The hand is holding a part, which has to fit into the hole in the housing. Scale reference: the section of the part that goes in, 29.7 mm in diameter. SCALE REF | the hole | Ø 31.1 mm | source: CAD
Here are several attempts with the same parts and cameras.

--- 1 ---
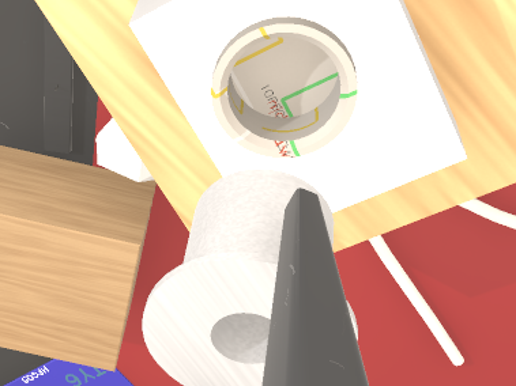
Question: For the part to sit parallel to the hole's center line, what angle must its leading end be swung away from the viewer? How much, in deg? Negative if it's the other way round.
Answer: +7
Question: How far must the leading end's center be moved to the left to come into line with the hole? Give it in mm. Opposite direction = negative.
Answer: -4

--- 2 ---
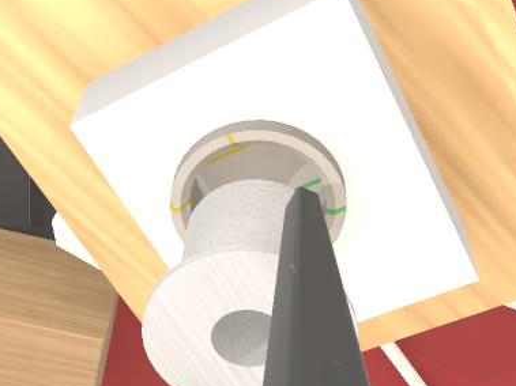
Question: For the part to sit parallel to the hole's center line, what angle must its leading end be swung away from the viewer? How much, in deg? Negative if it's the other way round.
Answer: 0
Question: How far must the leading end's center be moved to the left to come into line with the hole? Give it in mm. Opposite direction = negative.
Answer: 0

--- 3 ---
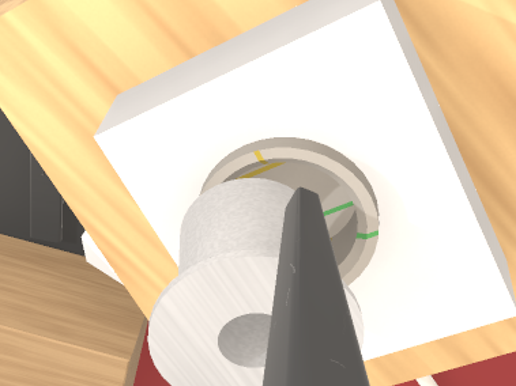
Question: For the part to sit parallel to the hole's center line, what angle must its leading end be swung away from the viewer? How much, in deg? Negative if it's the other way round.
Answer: +3
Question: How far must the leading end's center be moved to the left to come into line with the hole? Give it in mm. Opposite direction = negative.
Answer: -7

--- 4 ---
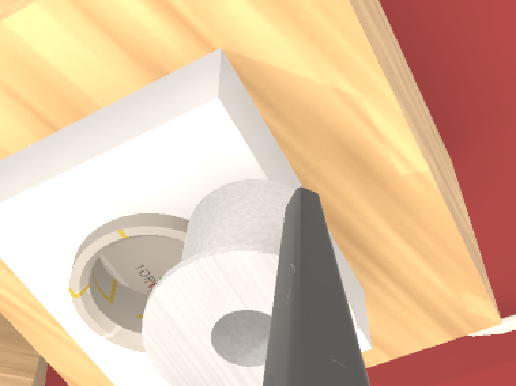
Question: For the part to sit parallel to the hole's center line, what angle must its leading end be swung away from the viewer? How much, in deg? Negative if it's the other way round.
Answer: -3
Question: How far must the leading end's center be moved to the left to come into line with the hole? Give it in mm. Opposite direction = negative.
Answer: +22

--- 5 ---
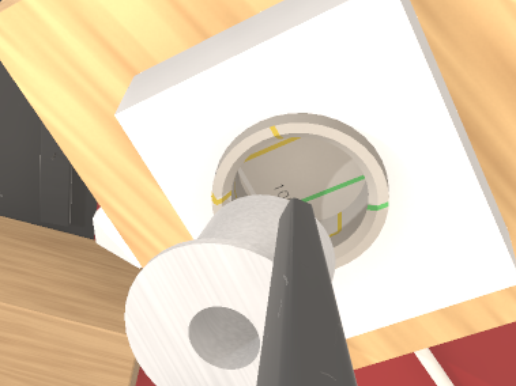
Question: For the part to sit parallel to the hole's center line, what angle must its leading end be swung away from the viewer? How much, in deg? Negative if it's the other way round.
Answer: -5
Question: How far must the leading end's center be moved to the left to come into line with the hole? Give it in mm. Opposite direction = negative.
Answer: -5

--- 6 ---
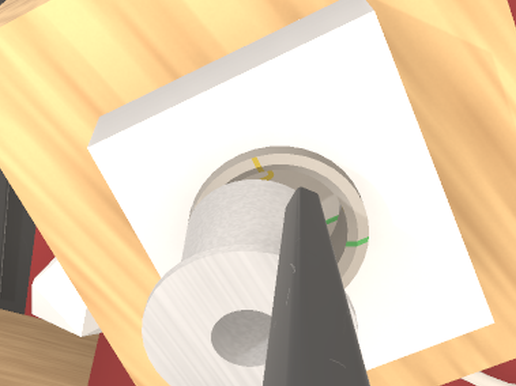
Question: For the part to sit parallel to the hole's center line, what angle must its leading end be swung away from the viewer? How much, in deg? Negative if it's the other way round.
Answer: +9
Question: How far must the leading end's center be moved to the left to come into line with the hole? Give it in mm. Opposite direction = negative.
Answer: -5

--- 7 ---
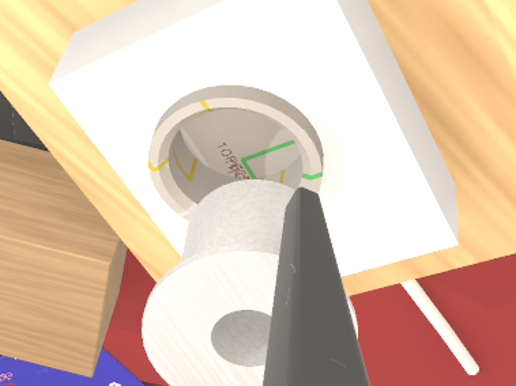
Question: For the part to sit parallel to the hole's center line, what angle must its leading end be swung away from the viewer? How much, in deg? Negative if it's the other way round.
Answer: -9
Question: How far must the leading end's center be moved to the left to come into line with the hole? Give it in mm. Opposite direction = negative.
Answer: +8

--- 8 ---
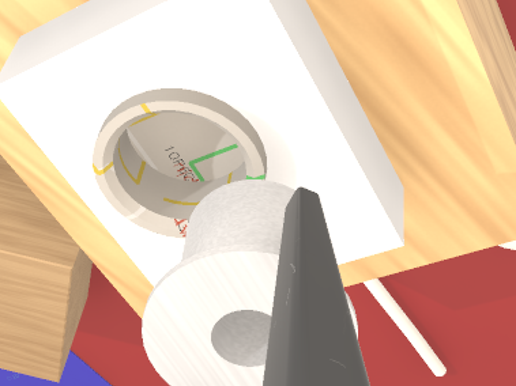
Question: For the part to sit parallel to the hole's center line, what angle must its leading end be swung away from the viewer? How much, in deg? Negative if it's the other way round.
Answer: -9
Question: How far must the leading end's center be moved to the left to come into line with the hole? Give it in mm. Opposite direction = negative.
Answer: +20
